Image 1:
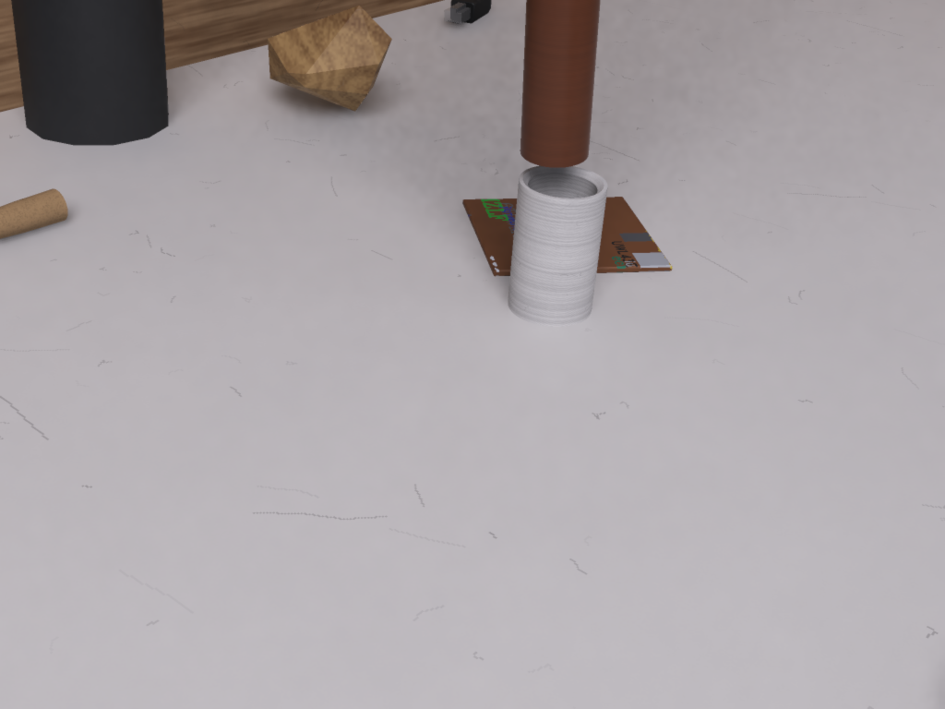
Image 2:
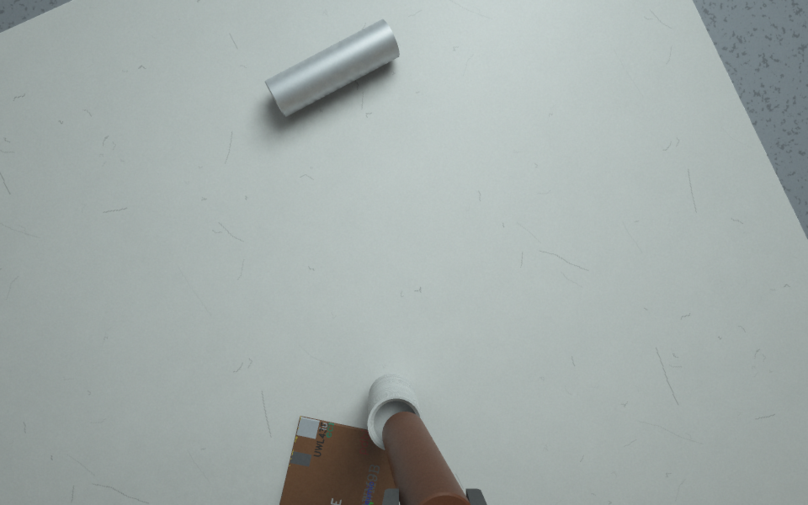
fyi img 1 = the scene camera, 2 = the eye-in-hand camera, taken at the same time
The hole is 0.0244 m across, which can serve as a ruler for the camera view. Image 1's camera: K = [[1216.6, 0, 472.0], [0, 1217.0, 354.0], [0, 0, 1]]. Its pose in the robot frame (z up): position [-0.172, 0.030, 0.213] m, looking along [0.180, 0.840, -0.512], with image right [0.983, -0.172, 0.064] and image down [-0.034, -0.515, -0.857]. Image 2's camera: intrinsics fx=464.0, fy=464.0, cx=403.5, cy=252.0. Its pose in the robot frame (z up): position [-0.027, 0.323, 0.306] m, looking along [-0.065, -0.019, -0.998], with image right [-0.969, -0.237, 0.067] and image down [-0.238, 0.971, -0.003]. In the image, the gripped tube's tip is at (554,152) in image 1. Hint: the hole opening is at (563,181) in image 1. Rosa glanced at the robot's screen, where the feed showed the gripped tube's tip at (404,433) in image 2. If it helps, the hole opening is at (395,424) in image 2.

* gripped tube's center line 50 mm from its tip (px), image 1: (562,9)
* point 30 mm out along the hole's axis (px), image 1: (572,98)
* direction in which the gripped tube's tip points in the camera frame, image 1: [-0.01, 0.82, 0.57]
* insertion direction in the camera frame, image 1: [-0.06, 0.86, 0.51]
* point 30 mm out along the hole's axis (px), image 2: (398,446)
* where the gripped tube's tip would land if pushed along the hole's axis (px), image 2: (402,426)
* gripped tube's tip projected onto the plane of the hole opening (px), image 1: (551,181)

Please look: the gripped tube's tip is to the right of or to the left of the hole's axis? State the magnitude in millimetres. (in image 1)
left, 4.1 mm

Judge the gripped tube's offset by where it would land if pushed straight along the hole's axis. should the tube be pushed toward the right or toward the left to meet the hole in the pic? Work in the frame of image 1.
toward the right

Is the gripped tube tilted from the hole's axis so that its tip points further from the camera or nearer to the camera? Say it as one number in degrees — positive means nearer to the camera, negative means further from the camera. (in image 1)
-4

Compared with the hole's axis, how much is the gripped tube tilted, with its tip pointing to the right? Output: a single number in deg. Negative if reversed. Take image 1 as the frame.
+2

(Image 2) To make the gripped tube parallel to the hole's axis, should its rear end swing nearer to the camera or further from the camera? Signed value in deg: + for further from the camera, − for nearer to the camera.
+2

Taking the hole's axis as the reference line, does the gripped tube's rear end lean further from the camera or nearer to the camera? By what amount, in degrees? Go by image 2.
nearer, 2°
